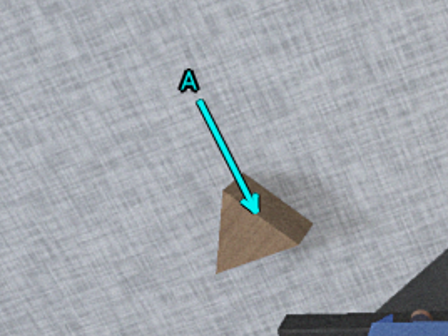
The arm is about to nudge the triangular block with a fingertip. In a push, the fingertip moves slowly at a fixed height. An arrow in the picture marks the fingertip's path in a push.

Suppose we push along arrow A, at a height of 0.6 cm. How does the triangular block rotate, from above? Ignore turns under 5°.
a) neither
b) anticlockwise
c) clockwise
a
